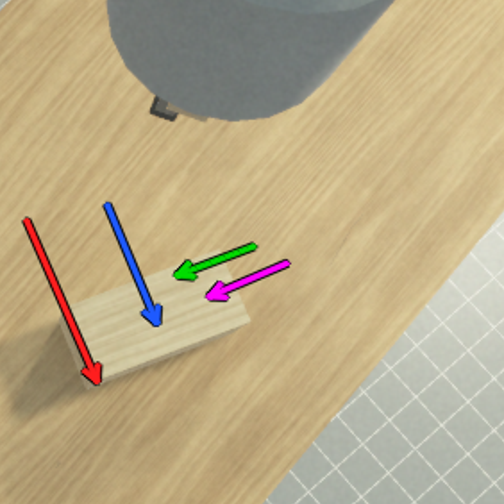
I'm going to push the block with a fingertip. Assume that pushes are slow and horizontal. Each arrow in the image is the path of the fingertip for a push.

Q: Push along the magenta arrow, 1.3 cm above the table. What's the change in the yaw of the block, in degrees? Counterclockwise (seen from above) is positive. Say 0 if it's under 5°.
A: 0
